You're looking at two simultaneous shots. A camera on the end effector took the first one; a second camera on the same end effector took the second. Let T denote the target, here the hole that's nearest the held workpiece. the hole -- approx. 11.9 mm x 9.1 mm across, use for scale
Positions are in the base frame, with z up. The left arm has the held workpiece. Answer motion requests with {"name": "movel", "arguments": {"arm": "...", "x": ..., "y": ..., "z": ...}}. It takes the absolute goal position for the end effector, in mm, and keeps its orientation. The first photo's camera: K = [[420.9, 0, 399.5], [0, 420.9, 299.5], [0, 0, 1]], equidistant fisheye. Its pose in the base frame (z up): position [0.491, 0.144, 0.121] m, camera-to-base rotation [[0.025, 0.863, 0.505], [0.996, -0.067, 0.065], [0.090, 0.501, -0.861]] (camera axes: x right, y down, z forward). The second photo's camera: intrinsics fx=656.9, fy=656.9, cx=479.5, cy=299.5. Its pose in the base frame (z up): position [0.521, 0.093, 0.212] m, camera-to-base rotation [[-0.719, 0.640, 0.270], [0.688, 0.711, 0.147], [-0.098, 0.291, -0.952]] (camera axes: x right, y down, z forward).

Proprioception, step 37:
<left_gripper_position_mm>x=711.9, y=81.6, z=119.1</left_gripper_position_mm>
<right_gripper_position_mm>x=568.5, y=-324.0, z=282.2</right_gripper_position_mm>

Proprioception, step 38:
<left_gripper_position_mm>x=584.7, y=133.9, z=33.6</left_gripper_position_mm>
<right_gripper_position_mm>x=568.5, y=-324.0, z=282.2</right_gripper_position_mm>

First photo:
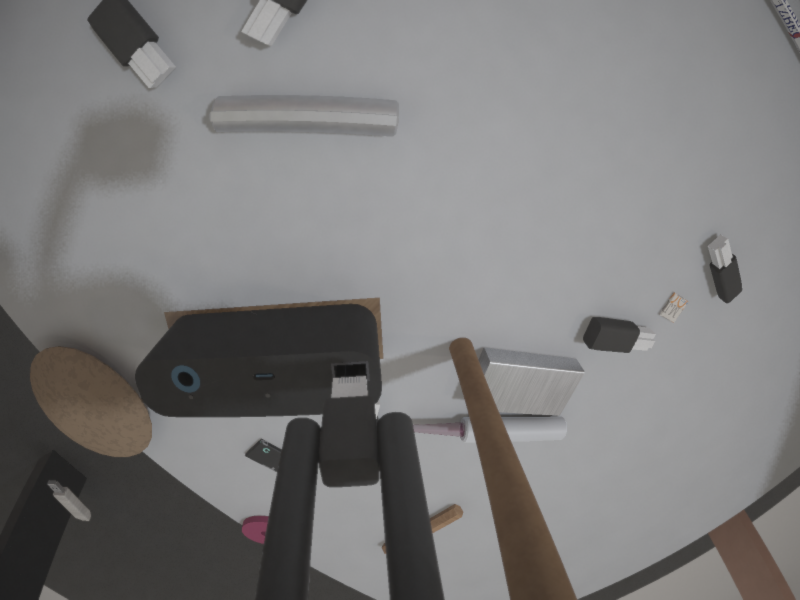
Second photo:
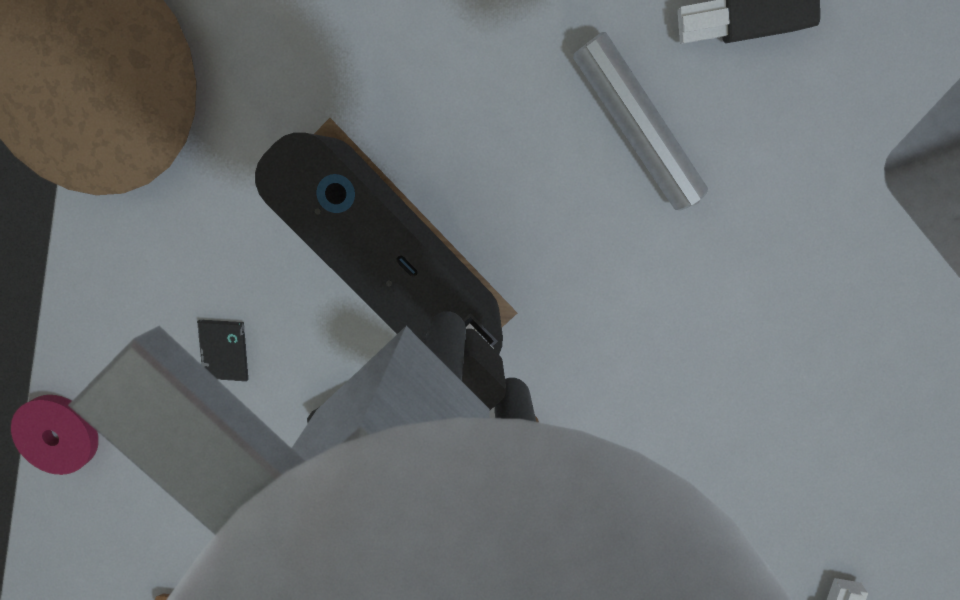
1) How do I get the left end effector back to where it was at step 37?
{"name": "movel", "arguments": {"arm": "left", "x": 711.9, "y": 81.6, "z": 119.1}}

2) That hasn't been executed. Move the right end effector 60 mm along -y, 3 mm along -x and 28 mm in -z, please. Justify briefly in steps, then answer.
Now at x=568.5, y=-324.0, z=282.2
Move by x=-3.0, y=-60.0, z=-28.0
x: 568.5 - 3.0 = 565.5
y: -324.0 - 60.0 = -384.0
z: 282.2 - 28.0 = 254.2
Final answer: {"name": "movel", "arguments": {"arm": "right", "x": 565.5, "y": -384.0, "z": 254.2}}

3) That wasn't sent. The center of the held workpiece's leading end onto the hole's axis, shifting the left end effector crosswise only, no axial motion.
{"name": "movel", "arguments": {"arm": "left", "x": 584.6, "y": 133.8, "z": 33.6}}
